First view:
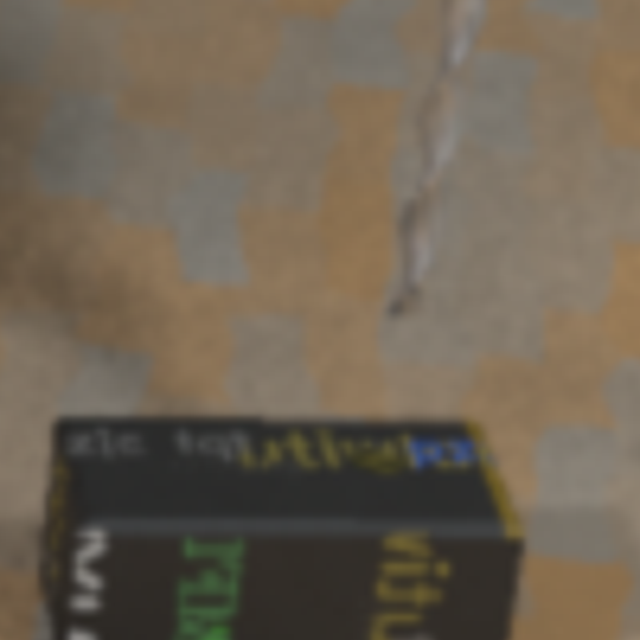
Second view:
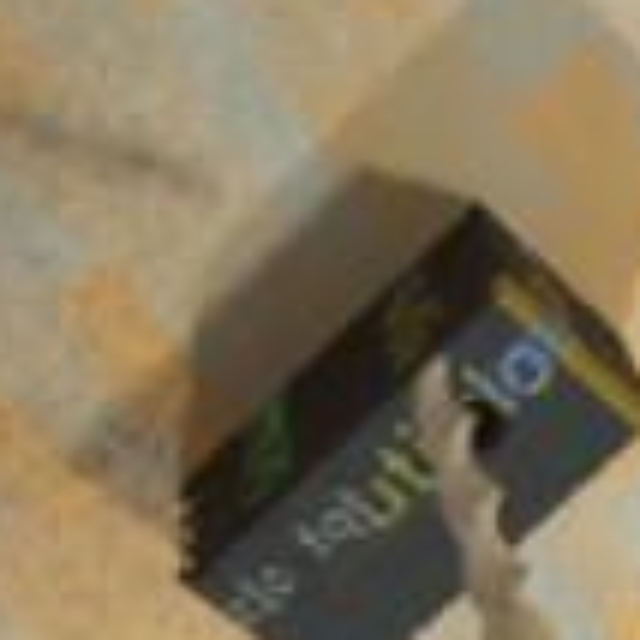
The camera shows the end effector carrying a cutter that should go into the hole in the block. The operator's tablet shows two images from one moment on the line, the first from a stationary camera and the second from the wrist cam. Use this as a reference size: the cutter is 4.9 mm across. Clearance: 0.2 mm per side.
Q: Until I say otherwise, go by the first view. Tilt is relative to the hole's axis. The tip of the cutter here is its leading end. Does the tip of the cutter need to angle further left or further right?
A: Further right
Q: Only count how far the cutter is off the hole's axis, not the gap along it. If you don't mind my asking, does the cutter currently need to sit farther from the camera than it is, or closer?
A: closer
